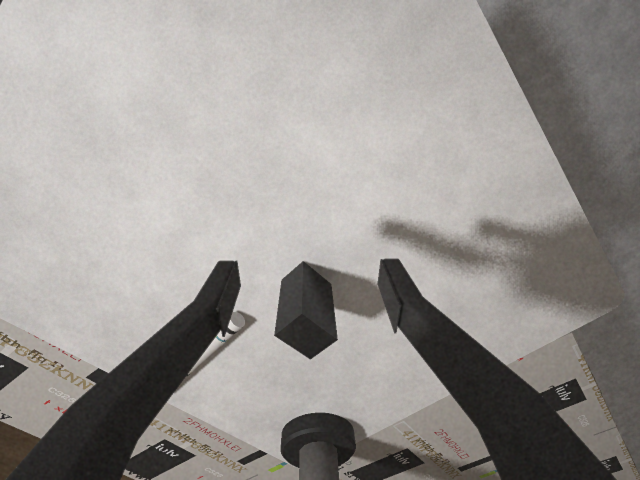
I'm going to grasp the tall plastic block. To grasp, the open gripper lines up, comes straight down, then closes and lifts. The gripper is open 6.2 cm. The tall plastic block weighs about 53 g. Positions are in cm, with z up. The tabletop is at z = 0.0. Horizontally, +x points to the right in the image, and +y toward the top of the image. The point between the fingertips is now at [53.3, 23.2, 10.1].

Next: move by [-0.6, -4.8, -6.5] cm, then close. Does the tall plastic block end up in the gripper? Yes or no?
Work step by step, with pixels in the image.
Open fingertips: [258, 276] and [345, 275]
Their height above the table: 3.6 cm
Way in: clear.
Between the pads: nothing. They close 0.3 cm to the side of it.
Answer: No
